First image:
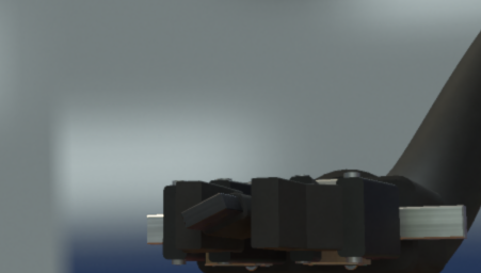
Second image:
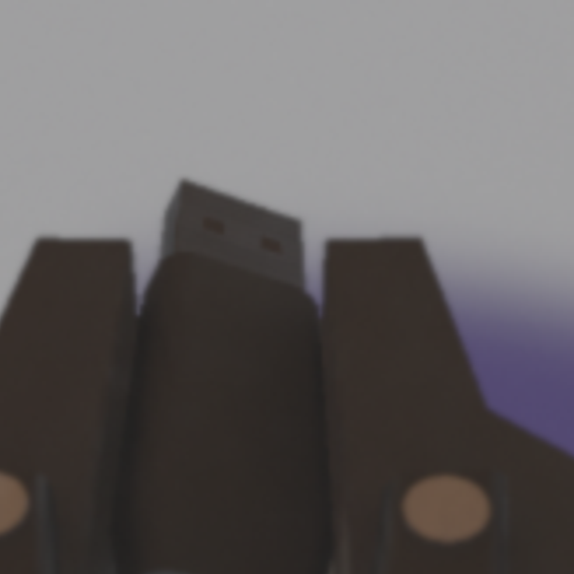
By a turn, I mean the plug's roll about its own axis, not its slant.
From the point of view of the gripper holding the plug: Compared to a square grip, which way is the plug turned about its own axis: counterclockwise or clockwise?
Clockwise

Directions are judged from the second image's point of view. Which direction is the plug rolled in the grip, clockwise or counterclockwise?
Clockwise

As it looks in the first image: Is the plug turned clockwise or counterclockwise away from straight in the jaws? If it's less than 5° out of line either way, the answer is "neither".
Counterclockwise

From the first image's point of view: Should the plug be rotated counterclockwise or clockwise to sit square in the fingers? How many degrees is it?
Clockwise, 24°
